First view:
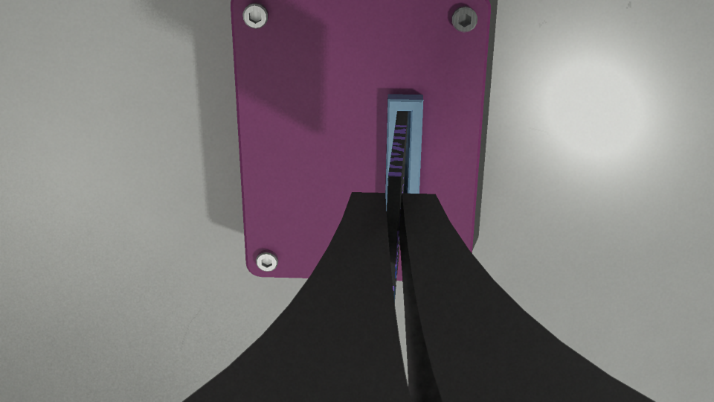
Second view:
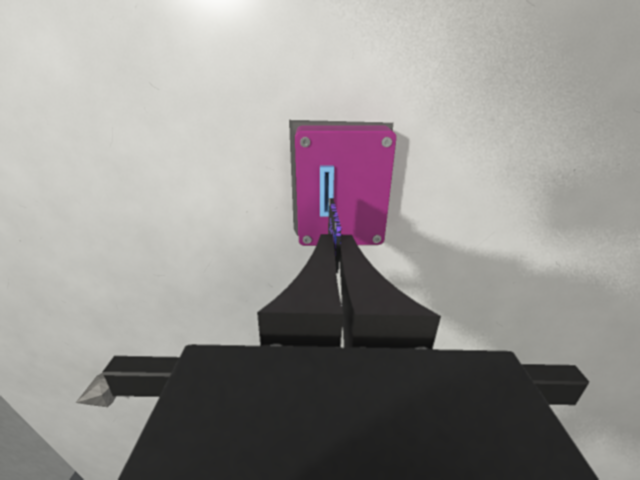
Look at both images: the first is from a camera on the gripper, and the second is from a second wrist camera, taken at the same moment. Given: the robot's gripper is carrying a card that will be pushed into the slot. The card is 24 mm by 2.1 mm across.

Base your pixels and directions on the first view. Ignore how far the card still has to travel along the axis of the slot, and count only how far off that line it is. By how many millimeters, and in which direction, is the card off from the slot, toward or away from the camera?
7.3 mm toward the camera
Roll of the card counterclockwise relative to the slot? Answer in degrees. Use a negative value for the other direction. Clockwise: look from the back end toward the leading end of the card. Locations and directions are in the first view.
-1
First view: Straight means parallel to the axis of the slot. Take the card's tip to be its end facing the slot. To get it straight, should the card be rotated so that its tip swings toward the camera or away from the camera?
Toward the camera
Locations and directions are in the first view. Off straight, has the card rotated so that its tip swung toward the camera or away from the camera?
Away from the camera
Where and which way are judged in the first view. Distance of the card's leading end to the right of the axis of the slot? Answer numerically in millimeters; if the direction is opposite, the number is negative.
-0.8
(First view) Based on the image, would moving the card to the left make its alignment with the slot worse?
Yes
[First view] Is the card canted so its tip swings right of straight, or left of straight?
Right
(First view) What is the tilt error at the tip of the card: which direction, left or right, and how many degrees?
Right, 3°
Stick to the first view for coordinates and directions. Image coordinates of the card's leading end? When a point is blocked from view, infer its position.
[399, 168]
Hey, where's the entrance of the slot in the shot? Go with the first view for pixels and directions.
[403, 163]
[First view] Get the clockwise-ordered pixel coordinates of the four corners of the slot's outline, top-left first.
[399, 111], [411, 111], [407, 211], [396, 211]
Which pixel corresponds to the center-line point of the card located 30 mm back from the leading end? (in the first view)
[392, 236]
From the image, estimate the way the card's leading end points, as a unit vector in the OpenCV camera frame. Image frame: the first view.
[0.09, -0.42, 0.90]
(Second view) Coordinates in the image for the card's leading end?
[330, 218]
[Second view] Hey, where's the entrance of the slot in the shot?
[326, 193]
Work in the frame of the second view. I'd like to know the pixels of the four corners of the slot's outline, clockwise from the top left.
[324, 172], [329, 172], [328, 212], [324, 212]
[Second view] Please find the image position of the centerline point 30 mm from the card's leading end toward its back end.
[337, 249]
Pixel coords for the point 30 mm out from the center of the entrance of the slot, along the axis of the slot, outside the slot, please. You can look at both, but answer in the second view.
[329, 215]
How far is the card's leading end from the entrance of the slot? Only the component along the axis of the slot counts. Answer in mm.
18.9 mm
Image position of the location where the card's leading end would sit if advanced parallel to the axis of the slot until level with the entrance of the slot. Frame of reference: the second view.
[328, 204]
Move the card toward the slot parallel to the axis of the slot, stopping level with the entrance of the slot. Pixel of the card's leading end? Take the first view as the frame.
[399, 132]
